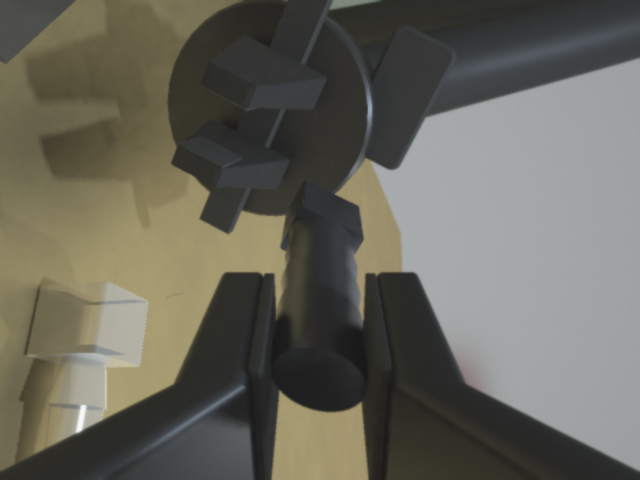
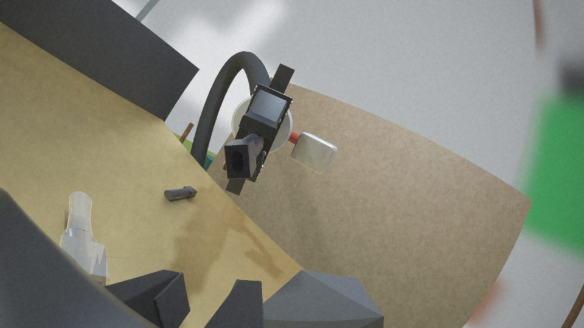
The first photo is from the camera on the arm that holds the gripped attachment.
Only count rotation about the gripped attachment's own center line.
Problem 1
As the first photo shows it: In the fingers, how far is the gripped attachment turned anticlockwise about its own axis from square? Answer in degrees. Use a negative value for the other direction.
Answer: -27
